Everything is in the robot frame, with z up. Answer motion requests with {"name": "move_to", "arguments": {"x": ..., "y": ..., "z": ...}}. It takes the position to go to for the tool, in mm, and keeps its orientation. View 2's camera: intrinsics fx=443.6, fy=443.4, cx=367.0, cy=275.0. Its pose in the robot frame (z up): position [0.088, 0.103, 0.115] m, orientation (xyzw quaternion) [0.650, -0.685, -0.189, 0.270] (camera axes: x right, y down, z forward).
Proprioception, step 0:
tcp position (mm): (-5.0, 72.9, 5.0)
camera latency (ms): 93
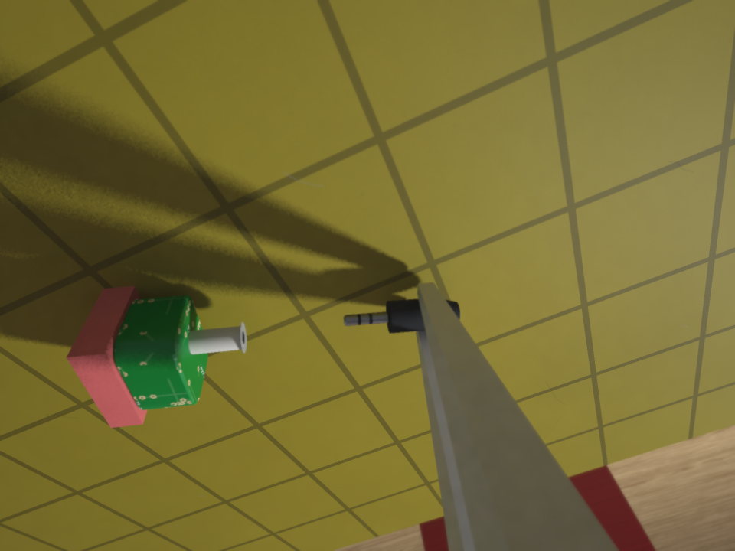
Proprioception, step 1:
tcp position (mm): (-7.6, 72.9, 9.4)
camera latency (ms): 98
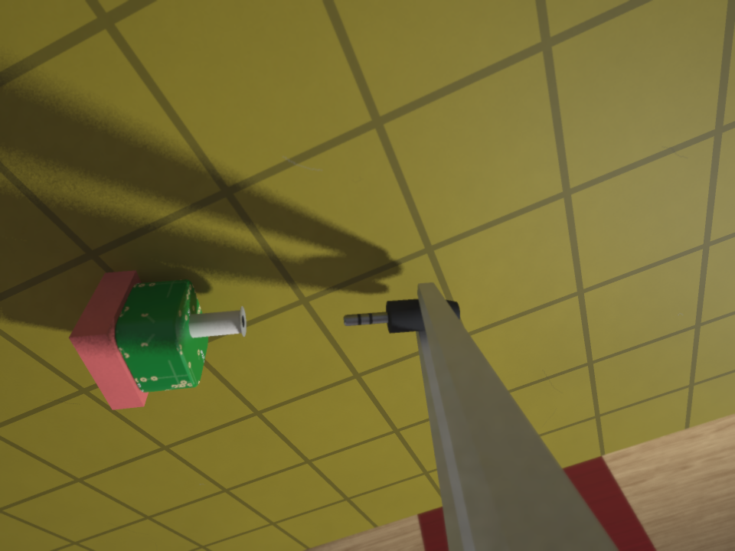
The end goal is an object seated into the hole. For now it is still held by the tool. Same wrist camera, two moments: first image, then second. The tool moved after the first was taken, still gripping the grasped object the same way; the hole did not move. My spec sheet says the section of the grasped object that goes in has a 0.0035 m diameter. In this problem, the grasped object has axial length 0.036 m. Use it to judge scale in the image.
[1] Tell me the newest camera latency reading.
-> 98 ms
